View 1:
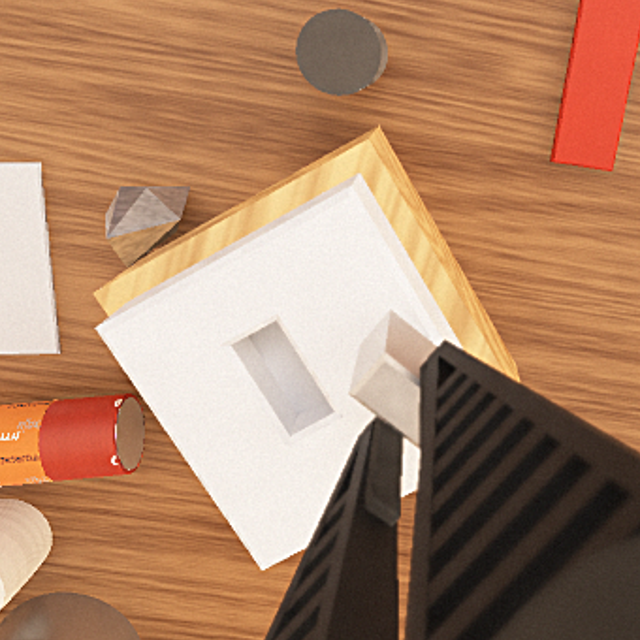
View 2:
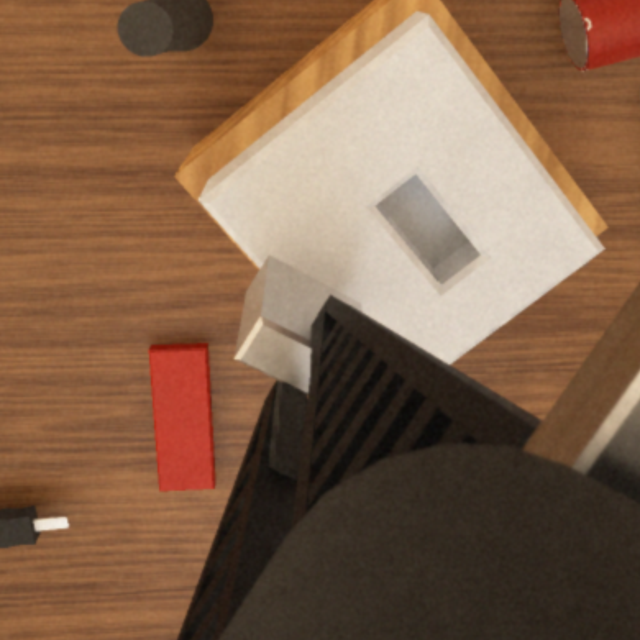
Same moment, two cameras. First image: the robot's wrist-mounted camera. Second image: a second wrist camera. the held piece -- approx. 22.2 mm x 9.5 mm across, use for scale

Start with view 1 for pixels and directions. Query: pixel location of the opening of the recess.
(282, 381)
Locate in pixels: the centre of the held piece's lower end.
(417, 358)
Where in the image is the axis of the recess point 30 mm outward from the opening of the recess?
(250, 450)
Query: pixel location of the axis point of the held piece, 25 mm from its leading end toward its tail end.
(417, 405)
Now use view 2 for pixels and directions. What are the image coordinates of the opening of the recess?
(429, 232)
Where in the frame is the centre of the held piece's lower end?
(304, 295)
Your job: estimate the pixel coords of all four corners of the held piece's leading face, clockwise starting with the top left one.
(270, 258), (355, 302), (336, 331), (252, 288)
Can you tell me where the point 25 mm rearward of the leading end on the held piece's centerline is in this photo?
(303, 356)
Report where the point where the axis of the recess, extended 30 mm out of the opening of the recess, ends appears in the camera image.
(455, 285)
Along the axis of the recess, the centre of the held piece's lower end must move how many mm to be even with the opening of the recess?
5.5 mm
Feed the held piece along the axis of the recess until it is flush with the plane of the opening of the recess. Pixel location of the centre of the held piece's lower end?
(304, 285)
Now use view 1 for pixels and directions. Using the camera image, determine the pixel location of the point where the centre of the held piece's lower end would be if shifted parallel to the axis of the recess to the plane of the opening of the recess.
(418, 349)
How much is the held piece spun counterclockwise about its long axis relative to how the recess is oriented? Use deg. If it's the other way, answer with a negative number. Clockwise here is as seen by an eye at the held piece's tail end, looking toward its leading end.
+20
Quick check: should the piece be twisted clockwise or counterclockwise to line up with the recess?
clockwise
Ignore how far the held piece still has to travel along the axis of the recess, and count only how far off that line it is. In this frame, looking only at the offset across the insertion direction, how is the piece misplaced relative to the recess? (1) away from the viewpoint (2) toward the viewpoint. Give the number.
2
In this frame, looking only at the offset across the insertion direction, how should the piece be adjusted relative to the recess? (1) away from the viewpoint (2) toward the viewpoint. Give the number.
1
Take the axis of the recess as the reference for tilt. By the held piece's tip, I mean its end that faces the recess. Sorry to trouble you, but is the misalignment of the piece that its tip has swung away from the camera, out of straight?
Yes
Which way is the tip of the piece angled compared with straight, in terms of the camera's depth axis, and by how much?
Away from the camera, 3°
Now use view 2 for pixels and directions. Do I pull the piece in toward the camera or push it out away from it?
Pull it in toward the camera, 5.4 mm.
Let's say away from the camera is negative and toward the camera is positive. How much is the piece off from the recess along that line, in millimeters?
-5.4 mm
